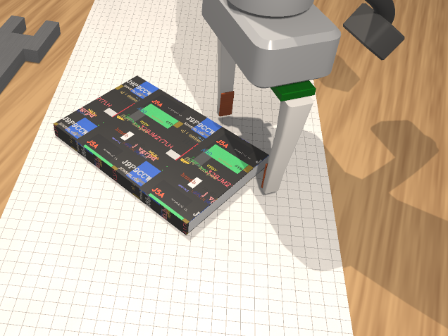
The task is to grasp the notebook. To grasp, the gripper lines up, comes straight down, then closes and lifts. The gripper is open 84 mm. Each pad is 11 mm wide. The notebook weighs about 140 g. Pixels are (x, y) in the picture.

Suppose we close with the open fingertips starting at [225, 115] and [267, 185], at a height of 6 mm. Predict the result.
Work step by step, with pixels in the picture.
Way in: clear.
The fingers overlap it by 7 mm from their tips.
They meet a corner or a slope.
That's too steep for friction to hold.
Answer: It slips out as the fingers close.
